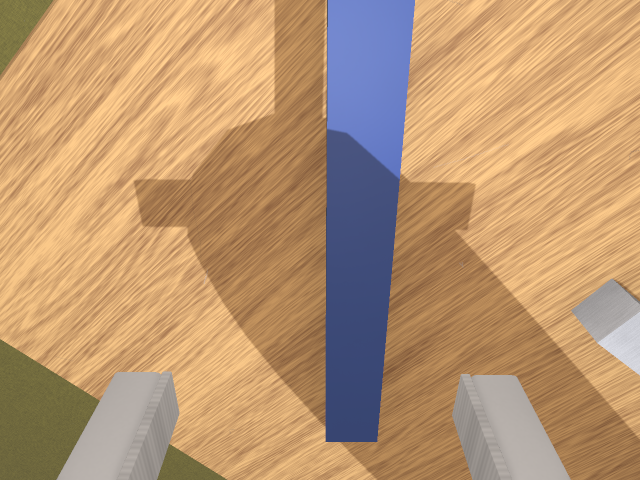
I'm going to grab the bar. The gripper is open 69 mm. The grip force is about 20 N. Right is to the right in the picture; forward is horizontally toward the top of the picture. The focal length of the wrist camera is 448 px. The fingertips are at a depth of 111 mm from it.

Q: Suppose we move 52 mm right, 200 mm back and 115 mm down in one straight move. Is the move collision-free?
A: Yes.

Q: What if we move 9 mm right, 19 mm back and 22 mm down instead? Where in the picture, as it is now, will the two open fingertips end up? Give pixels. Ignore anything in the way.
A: (233, 381) and (456, 383)

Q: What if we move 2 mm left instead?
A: (169, 392) and (448, 394)

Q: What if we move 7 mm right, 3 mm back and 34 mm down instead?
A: (228, 317) and (446, 319)
